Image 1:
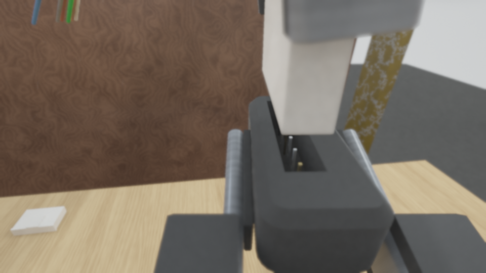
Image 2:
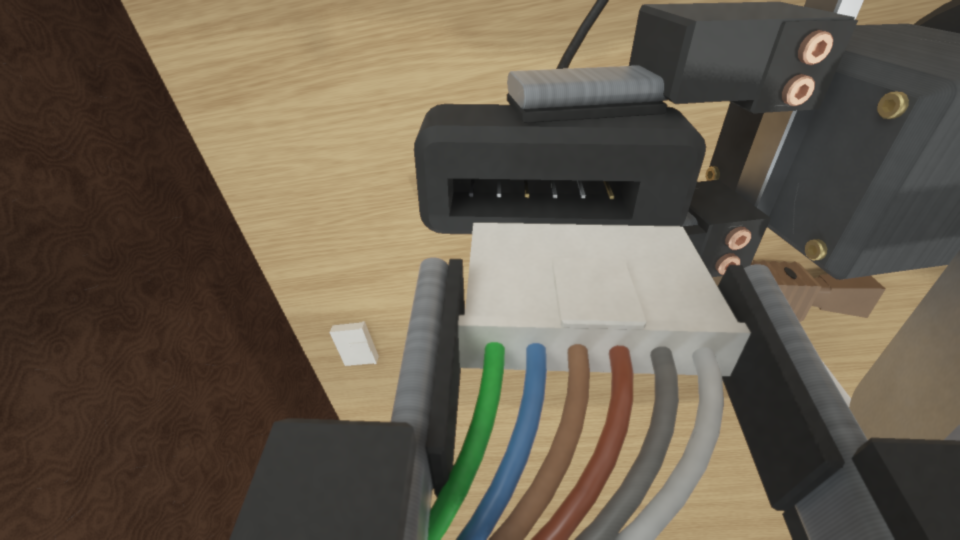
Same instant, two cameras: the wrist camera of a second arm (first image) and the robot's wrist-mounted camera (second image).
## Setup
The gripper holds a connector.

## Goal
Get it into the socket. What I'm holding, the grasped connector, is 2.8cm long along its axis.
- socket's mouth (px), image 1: (289, 127)
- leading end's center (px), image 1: (287, 93)
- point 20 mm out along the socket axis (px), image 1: (297, 54)
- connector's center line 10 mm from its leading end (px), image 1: (291, 49)
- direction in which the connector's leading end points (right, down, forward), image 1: [0.00, 0.86, 0.51]
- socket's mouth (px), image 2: (541, 199)
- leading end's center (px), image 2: (574, 242)
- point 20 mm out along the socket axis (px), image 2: (549, 253)
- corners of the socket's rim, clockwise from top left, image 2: (447, 178), (640, 181), (631, 219), (449, 216)
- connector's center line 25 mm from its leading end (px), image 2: (594, 334)
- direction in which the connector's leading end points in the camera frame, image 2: [0.04, -0.60, 0.80]
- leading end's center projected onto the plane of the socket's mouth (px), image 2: (567, 211)
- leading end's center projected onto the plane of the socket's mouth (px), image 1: (282, 137)
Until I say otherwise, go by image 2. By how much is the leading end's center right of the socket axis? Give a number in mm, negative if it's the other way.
5
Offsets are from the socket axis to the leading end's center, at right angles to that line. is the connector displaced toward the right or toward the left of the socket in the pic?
toward the right
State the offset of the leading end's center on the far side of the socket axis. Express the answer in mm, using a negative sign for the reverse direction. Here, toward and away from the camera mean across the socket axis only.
4
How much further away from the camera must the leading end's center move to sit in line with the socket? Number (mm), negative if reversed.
-4
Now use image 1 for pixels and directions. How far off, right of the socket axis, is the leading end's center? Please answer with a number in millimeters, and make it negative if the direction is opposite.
-1
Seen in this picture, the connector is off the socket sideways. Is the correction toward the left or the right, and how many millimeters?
Toward the right, 1 mm
